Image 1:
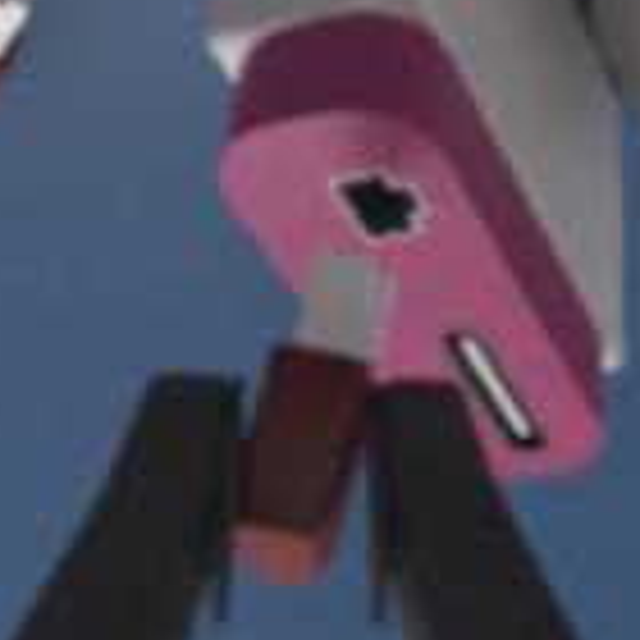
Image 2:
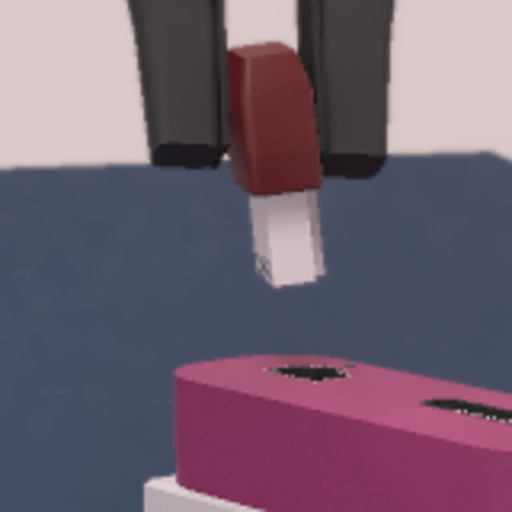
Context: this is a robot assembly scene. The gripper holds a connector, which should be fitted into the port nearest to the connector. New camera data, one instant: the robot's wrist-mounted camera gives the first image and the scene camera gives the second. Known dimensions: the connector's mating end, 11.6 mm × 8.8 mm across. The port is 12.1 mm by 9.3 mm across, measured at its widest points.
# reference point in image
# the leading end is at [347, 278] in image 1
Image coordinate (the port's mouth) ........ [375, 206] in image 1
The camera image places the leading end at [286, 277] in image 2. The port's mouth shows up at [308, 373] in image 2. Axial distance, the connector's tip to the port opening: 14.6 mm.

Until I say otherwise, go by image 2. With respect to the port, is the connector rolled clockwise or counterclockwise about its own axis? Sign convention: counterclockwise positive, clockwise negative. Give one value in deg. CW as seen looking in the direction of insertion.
-25.9
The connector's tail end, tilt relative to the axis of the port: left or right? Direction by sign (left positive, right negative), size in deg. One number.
5.0
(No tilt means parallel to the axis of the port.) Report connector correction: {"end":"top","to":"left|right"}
{"end":"top","to":"right"}
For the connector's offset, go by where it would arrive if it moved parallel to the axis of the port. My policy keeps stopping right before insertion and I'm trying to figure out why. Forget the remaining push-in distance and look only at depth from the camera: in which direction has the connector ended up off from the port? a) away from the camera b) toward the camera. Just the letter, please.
a
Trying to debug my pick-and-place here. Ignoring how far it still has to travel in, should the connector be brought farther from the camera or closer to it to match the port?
Closer
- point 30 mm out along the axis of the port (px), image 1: [352, 406]
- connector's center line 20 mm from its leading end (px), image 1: [311, 423]
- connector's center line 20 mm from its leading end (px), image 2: [273, 153]
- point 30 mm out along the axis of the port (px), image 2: [304, 182]
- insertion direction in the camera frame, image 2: [0.04, 1.00, 0.09]
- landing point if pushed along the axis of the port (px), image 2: [288, 369]
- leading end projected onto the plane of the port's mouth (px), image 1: [359, 186]
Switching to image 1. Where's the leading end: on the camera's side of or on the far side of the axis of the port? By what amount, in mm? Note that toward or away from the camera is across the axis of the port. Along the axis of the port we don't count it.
3.8 mm to the camera's side
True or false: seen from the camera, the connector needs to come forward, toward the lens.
False
